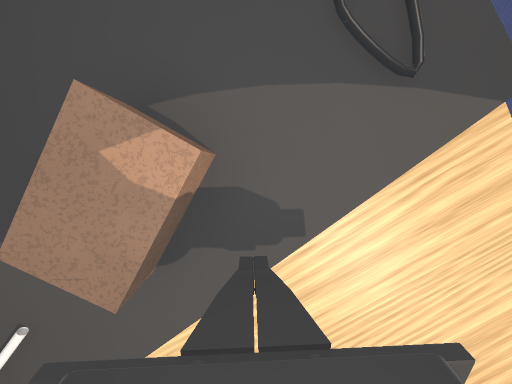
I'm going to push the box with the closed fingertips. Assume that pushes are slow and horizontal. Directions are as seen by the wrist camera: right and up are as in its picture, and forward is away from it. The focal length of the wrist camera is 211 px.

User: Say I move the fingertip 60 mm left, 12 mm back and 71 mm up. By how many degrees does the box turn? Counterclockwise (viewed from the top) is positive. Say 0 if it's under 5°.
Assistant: 47

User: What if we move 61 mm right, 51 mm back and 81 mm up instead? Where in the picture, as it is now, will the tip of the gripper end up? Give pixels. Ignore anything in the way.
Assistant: (433, 68)

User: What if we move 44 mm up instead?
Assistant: (253, 184)

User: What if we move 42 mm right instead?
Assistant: (326, 260)
